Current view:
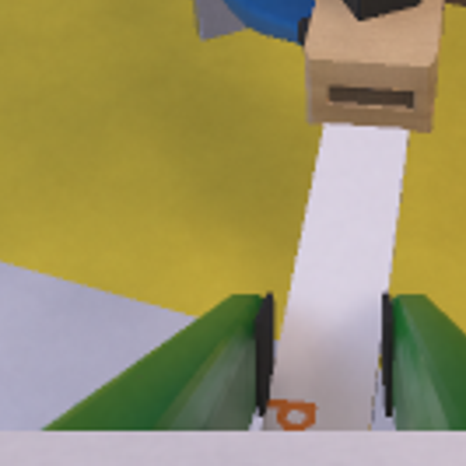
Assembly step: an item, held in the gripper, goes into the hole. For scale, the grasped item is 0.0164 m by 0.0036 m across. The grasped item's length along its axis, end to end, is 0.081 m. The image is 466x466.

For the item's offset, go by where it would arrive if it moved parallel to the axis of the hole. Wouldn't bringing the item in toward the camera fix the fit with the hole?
Yes
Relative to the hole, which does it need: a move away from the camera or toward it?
toward
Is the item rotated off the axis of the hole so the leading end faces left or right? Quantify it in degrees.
Left, 0.3 degrees
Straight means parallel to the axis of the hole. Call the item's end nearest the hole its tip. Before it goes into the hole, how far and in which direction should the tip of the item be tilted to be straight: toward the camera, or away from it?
2.1° away from the camera
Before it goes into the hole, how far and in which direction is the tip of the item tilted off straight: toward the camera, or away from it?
2.1° toward the camera
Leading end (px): (366, 132)
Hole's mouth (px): (370, 98)
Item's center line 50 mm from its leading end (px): (333, 331)
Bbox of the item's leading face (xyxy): [324, 122, 408, 142]
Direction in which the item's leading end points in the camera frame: [0.11, -0.79, 0.61]
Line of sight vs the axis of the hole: 36.9 degrees
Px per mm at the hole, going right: 5.1
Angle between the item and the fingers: 38.8 degrees
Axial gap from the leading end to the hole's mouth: 5.5 mm
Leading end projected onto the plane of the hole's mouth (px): (369, 115)
